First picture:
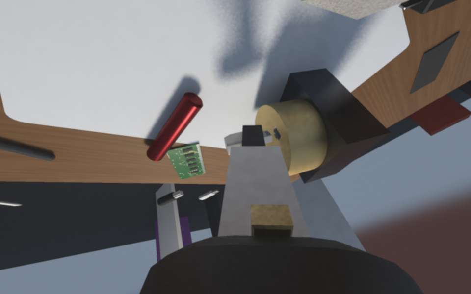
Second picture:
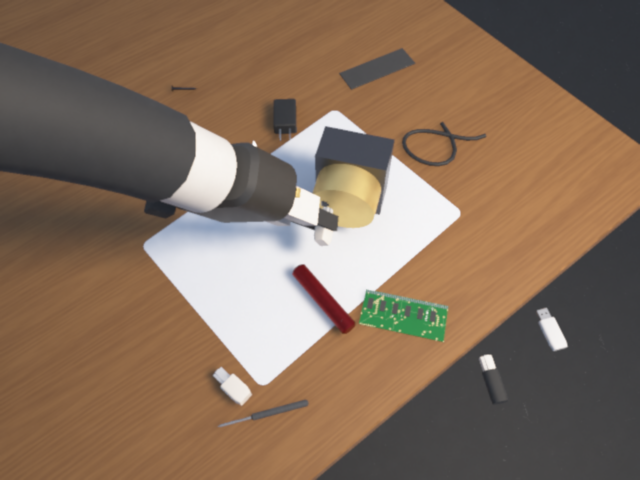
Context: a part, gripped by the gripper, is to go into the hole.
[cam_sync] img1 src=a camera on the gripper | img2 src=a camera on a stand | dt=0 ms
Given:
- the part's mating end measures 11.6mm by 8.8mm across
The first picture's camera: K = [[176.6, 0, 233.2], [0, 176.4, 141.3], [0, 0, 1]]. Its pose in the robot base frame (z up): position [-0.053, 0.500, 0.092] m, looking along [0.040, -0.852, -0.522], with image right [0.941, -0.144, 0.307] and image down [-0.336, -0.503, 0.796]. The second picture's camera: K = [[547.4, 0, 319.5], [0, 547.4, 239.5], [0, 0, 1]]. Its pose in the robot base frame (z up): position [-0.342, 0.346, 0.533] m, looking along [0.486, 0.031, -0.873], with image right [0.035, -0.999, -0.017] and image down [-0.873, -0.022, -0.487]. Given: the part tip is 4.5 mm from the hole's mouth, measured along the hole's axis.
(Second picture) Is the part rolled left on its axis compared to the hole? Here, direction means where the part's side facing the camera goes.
Yes

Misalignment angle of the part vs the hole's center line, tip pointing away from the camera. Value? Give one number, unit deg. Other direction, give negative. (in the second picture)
-2

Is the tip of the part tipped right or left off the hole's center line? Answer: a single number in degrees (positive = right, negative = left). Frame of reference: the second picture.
-6

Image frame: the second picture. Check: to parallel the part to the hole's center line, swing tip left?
No
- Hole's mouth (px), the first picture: (277, 133)
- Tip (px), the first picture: (270, 135)
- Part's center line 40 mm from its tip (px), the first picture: (228, 145)
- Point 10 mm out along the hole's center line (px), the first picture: (267, 135)
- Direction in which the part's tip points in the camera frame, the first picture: [0.97, -0.23, 0.13]
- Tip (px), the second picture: (327, 209)
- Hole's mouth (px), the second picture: (324, 204)
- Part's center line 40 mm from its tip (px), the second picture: (322, 241)
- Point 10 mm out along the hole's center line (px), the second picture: (321, 211)
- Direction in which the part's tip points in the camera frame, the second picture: [0.17, -0.89, 0.43]
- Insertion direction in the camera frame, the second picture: [0.26, -0.85, 0.47]
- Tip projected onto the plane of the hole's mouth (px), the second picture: (328, 206)
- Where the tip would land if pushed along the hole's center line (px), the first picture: (274, 134)

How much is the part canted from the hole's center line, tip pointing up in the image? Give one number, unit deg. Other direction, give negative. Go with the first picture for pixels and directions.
0

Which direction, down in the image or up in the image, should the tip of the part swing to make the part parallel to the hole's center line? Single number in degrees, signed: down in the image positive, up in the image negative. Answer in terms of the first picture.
0
